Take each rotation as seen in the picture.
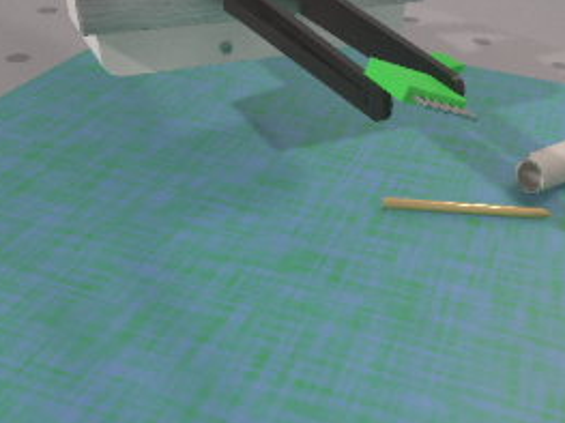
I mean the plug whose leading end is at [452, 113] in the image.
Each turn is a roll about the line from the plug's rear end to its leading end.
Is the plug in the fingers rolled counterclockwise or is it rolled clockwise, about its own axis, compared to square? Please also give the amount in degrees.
Clockwise, 21 deg
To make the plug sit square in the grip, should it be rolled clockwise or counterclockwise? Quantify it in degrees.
Counterclockwise, 21 deg
